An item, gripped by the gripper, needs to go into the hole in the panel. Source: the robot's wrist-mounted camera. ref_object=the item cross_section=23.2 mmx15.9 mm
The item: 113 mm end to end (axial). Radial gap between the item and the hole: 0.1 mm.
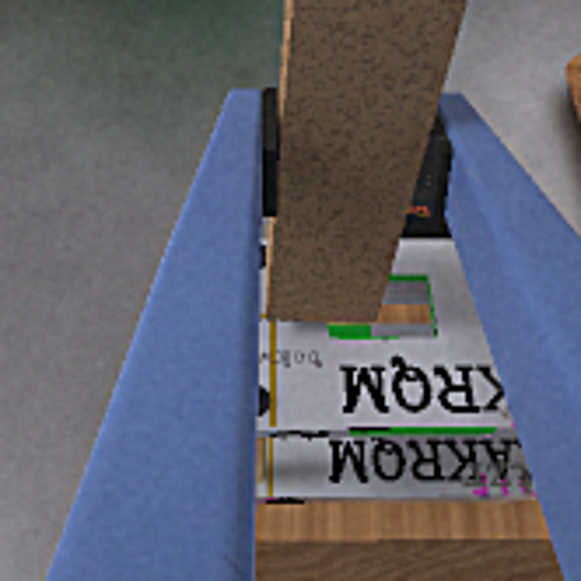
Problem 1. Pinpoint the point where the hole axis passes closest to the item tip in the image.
(382, 292)
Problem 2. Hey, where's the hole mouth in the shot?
(380, 305)
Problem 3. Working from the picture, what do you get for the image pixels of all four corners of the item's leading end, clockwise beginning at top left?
(266, 257), (370, 259), (376, 322), (265, 320)
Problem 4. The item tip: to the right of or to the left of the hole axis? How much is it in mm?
13.5 mm left
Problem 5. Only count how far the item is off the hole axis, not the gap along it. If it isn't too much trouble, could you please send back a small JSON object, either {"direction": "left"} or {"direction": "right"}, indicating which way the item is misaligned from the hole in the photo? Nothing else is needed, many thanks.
{"direction": "left"}
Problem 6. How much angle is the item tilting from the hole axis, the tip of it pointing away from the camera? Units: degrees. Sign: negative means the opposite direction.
-1
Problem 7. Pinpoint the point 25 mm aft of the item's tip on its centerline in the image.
(332, 217)
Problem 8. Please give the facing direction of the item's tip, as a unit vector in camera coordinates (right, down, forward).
[-0.07, 0.67, 0.74]
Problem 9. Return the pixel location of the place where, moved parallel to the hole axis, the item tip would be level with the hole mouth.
(318, 301)
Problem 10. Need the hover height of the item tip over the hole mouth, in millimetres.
5.2
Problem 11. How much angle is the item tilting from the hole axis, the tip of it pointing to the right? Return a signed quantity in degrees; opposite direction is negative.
-2
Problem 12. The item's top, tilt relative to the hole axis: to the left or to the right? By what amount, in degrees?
2 deg right
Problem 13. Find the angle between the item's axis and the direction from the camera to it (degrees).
33
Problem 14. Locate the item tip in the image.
(319, 289)
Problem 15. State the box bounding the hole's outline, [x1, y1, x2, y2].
[325, 274, 438, 338]
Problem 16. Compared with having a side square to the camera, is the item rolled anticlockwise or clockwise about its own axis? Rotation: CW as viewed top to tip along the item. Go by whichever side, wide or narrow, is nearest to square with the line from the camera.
Anticlockwise
